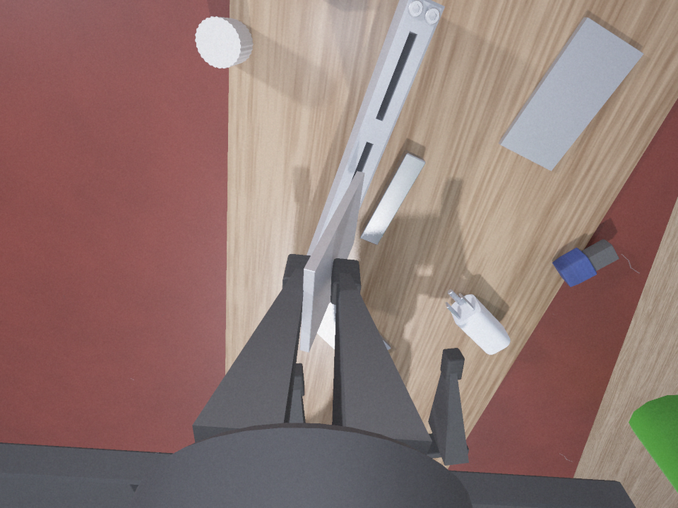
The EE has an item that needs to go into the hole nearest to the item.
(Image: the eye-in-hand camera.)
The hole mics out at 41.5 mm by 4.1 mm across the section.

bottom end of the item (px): [355, 209]
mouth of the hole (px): [356, 177]
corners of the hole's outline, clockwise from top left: [366, 141], [373, 144], [347, 209], [340, 207]
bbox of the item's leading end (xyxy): [347, 170, 364, 242]
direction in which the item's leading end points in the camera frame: [0.26, -0.58, 0.77]
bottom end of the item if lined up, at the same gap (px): [359, 200]
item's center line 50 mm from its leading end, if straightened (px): [360, 264]
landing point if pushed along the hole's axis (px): [353, 185]
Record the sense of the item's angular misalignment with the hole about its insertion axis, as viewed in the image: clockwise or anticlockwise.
anticlockwise
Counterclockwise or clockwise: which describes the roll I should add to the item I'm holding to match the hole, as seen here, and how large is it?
Clockwise, 13°.
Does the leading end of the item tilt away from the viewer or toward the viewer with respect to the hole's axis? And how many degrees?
toward, 4°
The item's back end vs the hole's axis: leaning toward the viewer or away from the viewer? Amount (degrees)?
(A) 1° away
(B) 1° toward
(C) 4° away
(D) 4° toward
C
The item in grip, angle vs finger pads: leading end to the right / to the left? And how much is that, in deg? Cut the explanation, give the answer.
right, 14°
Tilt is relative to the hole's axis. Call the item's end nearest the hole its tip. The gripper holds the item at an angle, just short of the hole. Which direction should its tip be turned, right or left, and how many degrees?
Left, 16 degrees
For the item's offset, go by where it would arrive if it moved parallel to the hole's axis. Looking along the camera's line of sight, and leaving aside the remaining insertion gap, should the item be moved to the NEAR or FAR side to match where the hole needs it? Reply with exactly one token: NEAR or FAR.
NEAR
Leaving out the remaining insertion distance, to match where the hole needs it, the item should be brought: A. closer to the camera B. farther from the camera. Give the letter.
A
